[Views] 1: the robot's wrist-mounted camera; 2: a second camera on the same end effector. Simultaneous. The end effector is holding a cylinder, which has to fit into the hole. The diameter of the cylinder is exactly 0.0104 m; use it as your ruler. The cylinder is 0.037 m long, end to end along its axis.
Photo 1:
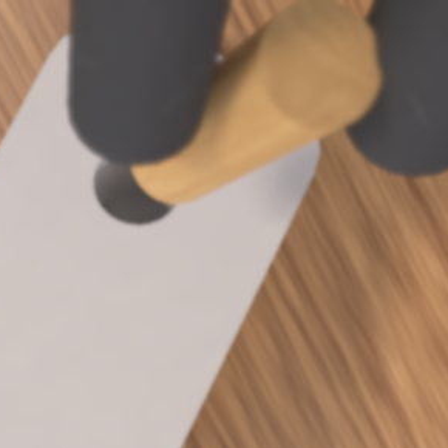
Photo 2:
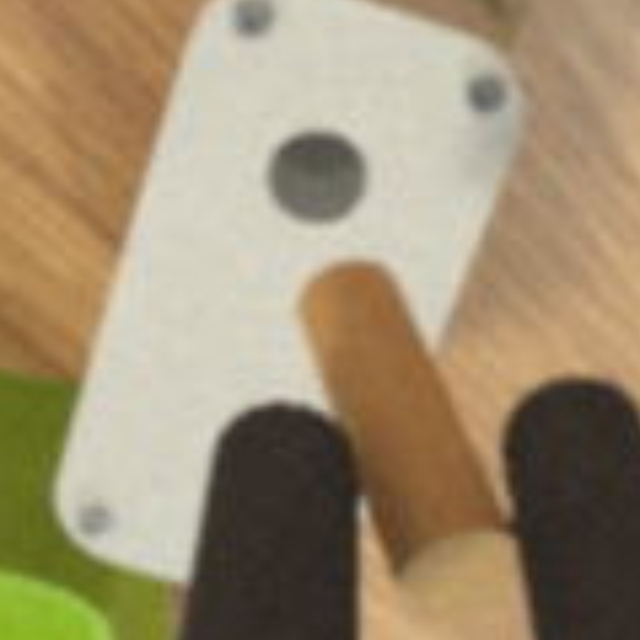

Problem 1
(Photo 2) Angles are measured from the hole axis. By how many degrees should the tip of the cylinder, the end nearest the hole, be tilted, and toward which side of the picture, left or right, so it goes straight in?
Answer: 14.4° to the right
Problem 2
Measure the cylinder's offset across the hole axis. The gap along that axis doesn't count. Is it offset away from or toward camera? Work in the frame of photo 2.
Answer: Away
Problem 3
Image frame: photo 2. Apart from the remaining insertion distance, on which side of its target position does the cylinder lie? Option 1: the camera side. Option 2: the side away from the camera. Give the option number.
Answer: 2
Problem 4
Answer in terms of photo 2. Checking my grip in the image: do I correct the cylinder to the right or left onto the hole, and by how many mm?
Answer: Left, 3.6 mm
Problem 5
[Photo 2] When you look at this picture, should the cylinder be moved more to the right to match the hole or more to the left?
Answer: left
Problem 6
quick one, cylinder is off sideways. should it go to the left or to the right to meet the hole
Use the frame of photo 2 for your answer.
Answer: to the left
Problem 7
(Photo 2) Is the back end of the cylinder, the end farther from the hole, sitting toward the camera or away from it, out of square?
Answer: Away from it
